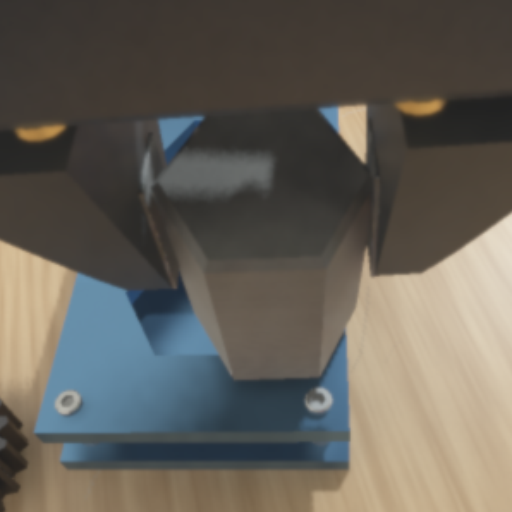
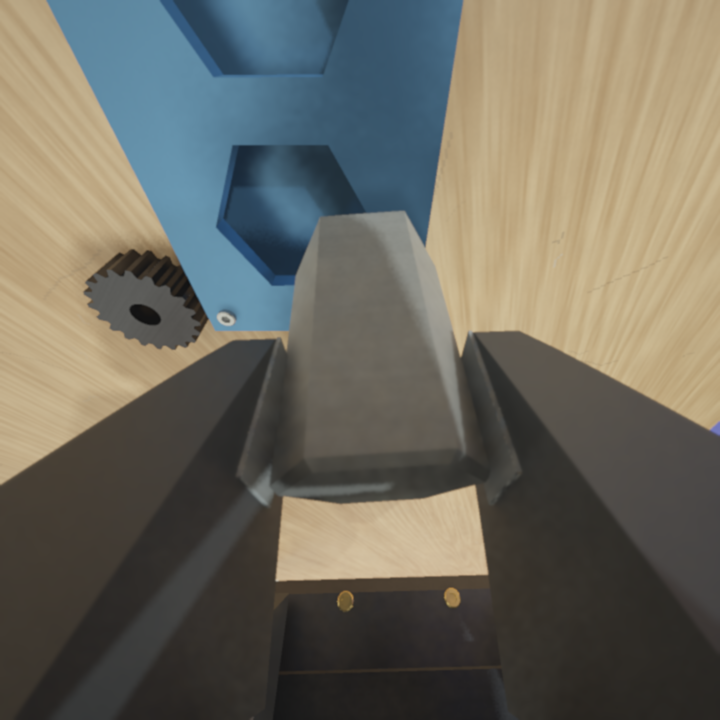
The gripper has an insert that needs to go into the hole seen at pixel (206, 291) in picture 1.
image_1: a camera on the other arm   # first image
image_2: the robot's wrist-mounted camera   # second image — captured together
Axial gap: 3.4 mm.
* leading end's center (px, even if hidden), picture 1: (275,312)
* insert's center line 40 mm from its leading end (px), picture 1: (265,201)
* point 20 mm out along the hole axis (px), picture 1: (188,230)
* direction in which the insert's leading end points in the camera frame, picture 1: [0.02, 0.51, 0.86]
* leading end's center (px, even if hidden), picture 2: (365,267)
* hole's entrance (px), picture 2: (295,227)
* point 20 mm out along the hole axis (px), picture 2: (275,279)
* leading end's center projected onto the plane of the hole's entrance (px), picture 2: (365,259)
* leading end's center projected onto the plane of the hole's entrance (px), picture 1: (277,321)
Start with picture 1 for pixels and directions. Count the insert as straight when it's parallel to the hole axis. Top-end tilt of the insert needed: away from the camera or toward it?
The top end needs tilting 9° away from the camera.
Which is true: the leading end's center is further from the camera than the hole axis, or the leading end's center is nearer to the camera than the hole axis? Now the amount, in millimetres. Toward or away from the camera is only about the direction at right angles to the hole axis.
nearer, 11 mm
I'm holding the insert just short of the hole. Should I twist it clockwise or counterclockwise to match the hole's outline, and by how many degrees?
Clockwise, 3 degrees.
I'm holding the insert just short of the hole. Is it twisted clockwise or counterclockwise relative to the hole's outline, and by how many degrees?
Counterclockwise, 3 degrees.
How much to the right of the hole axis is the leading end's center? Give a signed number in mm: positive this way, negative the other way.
13
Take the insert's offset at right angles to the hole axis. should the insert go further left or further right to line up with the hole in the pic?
further left
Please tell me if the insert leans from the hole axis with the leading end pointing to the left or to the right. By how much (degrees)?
left, 1°
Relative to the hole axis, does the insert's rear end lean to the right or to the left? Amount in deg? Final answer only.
right, 1°
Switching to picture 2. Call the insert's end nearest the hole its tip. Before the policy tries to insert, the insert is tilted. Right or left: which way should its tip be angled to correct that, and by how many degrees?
Right, 5 degrees
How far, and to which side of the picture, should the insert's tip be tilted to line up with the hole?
5° to the right
